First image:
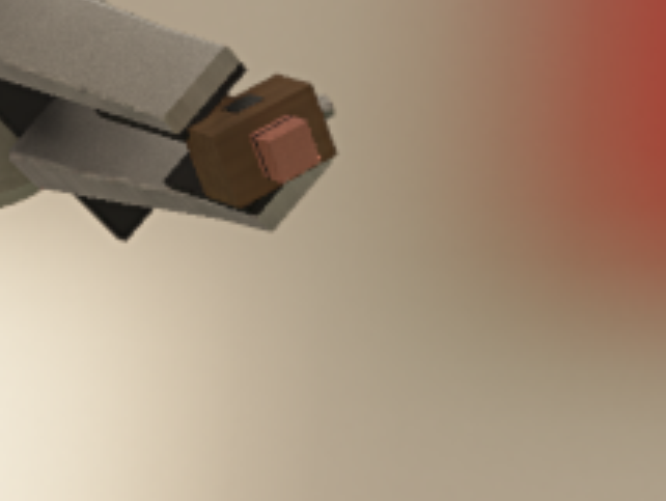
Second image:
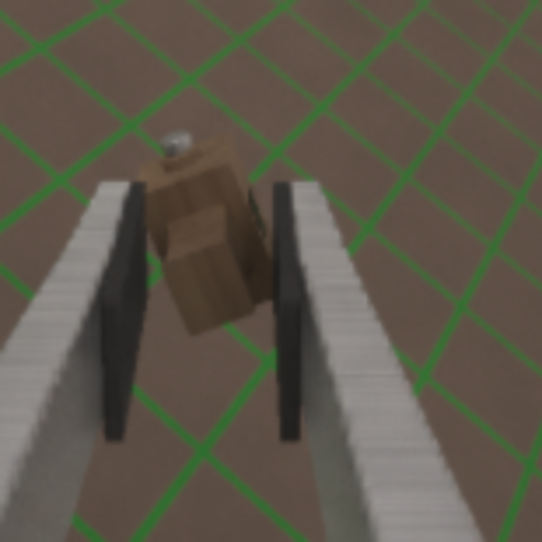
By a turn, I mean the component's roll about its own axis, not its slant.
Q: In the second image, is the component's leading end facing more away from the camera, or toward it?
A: away
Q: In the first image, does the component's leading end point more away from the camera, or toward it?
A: toward
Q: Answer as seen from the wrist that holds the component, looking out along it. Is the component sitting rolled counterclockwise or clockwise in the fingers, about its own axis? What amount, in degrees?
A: 22 degrees counterclockwise
